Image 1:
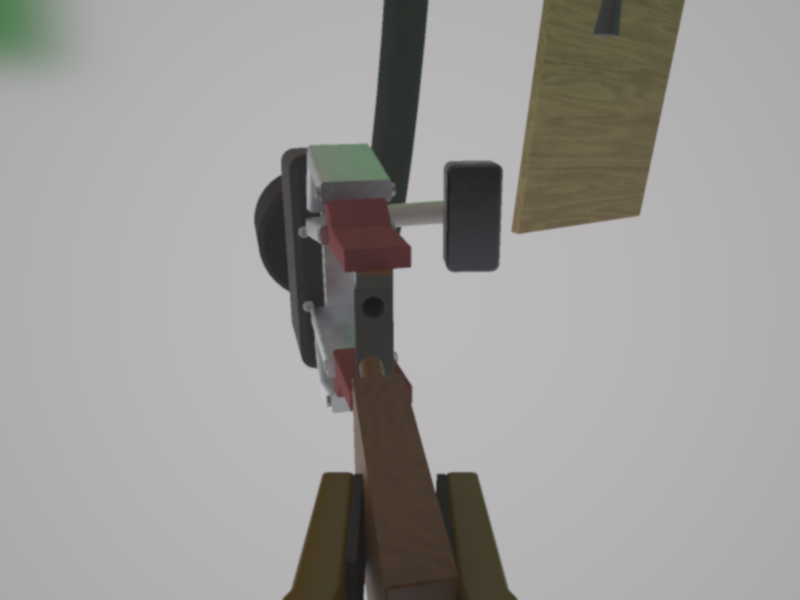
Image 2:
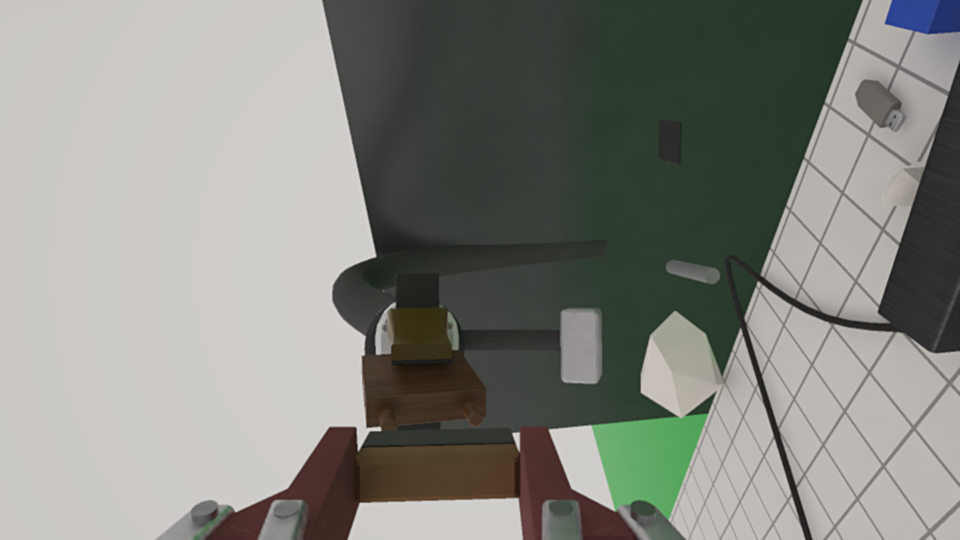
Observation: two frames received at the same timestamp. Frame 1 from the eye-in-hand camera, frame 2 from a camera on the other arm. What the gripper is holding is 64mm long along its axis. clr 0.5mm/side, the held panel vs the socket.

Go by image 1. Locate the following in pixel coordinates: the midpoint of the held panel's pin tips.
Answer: (370, 410)
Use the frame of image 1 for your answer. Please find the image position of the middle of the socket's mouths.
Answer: (374, 353)
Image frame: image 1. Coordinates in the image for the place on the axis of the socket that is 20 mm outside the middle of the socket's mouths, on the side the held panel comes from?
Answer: (371, 386)
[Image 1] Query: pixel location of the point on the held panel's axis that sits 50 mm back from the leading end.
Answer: (404, 589)
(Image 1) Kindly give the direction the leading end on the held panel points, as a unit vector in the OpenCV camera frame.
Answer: [-0.16, -0.51, 0.84]
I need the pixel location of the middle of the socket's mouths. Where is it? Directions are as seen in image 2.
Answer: (440, 448)
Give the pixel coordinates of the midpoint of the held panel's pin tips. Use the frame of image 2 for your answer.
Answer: (433, 423)
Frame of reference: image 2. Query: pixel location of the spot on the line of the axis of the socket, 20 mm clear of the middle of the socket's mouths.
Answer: (442, 429)
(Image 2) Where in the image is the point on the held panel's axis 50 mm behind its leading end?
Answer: (414, 374)
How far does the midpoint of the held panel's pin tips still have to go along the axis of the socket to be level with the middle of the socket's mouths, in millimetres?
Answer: 27.3 mm
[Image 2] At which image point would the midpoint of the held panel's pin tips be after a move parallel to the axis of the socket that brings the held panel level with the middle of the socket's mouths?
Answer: (429, 449)
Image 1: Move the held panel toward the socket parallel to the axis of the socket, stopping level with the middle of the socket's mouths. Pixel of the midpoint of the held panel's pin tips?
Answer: (374, 363)
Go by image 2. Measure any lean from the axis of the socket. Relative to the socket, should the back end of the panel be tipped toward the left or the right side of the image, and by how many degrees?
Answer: Toward the right side, 12 degrees
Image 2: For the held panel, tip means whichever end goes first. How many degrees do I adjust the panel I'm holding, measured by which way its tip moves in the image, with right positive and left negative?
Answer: -12°
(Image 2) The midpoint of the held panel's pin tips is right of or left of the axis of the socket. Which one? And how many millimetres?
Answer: left, 3.0 mm
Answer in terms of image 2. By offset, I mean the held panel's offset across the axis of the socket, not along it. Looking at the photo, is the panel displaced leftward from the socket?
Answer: Yes
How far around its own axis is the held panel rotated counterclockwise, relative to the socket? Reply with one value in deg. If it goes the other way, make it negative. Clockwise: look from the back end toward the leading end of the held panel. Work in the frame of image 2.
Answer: 0
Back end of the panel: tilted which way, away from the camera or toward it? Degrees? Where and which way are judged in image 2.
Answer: Toward the camera, 8°
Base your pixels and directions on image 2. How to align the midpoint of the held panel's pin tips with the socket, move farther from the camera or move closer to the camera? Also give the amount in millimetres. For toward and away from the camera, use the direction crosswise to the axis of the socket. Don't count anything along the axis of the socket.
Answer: closer, 0.4 mm
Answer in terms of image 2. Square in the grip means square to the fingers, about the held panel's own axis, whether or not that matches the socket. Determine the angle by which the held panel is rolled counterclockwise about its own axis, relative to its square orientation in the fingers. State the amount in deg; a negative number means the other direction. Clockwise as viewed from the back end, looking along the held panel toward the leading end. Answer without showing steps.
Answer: -1
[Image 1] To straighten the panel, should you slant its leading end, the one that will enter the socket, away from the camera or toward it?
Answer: away
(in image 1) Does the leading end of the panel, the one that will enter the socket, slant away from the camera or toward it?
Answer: toward
